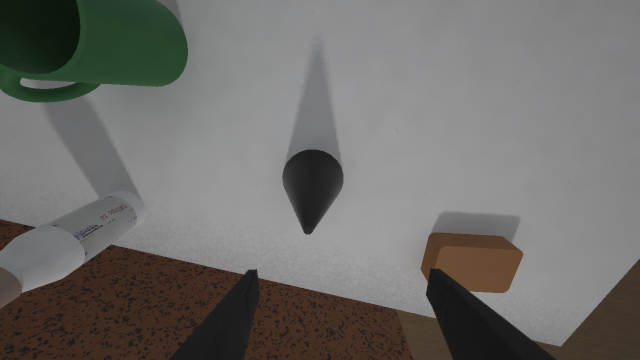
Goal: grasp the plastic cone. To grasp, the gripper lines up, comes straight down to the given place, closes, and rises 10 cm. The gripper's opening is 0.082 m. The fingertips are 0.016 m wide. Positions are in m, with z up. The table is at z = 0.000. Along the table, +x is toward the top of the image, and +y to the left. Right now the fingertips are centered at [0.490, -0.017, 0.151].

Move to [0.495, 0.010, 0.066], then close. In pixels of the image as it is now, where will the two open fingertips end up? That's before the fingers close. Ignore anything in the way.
[250, 200] and [351, 200]

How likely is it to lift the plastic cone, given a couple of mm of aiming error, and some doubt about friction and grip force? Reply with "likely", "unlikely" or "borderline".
likely

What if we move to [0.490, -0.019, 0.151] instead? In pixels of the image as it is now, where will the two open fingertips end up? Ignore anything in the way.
[264, 282] and [433, 281]

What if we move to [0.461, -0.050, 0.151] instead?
[326, 326] and [483, 326]

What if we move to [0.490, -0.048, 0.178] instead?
[322, 338] and [542, 338]

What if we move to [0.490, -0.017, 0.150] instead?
[258, 282] and [427, 281]
